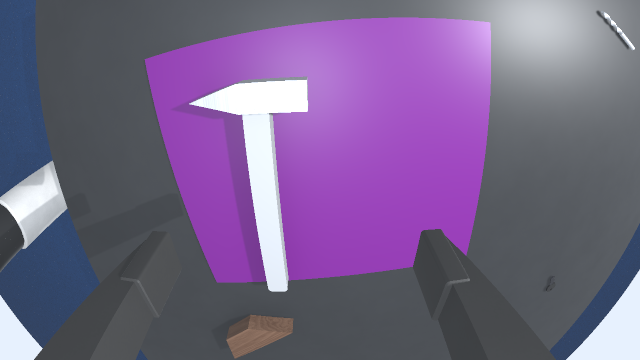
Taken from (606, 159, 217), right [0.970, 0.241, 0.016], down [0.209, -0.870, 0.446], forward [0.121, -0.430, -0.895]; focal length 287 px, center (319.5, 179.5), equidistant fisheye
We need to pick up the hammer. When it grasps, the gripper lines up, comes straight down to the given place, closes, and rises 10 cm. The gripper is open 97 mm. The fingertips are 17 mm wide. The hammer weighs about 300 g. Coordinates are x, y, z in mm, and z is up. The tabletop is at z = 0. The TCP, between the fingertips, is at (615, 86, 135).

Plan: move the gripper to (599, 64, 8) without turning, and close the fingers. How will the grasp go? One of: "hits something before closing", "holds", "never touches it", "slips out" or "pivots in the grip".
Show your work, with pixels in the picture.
Open fingertips: (220, 165) and (339, 162)
Their height above the table: 8 mm
Way in: clear.
The fingers overlap it by 9 mm from their tips.
Width at the pads: 23 mm
Once gripped, the pads press on it head-on.
Weight: about 300 g
Center of mass: (260, 112), 44 mm horizontally from the middle of where it's gripped
The pads can hold that.
Answer: holds

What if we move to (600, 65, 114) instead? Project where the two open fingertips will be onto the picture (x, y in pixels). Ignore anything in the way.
(167, 247) and (357, 250)

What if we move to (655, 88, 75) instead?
(284, 195) and (446, 191)

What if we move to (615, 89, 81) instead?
(214, 184) and (388, 181)

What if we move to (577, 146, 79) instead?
(160, 71) and (351, 57)

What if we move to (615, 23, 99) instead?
(203, 285) and (356, 288)

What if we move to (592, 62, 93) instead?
(170, 225) and (338, 226)

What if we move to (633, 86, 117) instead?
(227, 235) and (438, 230)
